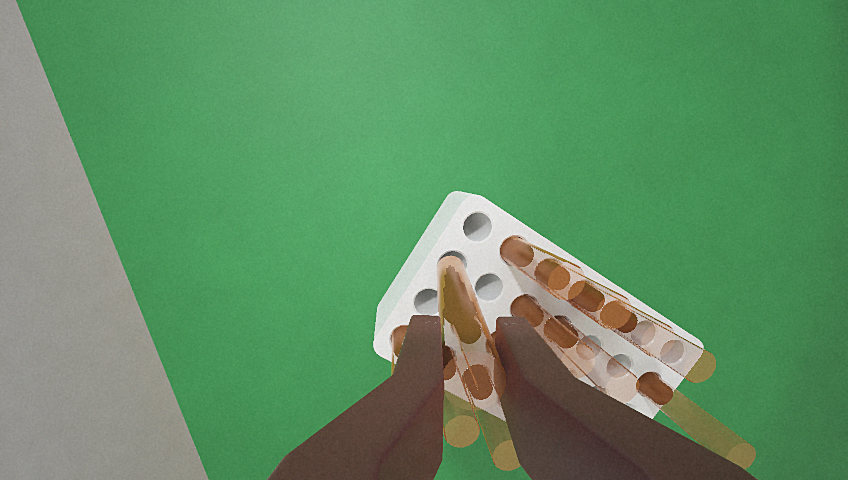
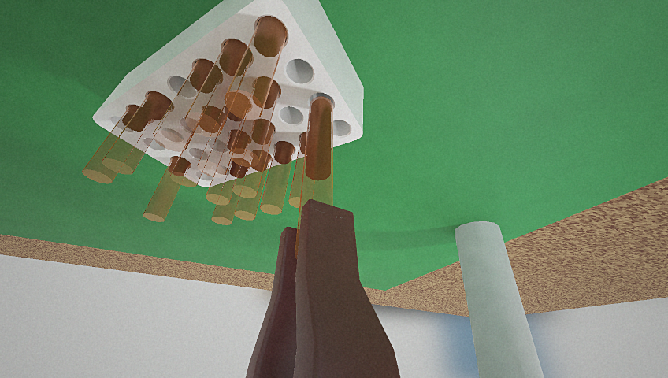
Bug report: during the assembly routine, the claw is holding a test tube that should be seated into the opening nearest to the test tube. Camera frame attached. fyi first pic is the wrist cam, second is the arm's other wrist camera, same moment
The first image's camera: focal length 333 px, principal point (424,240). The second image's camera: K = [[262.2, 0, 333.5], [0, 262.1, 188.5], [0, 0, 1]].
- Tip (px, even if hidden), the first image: (450,269)
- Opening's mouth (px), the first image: (452,265)
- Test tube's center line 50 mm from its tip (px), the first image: (456,299)
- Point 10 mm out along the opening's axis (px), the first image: (456,270)
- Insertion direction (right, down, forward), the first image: [-0.10, -0.18, 0.98]
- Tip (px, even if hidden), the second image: (321,106)
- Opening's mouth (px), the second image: (321,104)
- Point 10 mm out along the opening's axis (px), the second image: (319,113)
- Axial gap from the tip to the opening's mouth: 5.0 mm
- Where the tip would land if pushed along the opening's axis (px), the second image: (322,101)
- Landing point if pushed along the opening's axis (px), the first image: (448,266)
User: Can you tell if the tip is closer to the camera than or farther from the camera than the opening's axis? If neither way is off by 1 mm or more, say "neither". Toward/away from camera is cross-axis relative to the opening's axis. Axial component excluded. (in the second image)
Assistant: Closer
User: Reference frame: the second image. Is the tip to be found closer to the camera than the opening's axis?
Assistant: Yes
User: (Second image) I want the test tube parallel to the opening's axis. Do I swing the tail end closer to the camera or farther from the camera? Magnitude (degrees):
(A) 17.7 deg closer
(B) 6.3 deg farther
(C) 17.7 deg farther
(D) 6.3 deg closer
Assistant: B
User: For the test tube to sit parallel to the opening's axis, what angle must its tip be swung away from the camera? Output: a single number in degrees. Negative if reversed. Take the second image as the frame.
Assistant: -6.3
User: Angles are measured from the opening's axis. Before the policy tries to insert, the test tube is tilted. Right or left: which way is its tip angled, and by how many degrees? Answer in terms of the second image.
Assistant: Left, 3.1 degrees
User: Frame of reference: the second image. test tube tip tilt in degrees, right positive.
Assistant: -3.1
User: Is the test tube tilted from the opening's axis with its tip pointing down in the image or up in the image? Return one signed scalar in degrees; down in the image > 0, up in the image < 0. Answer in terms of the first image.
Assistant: +0.8
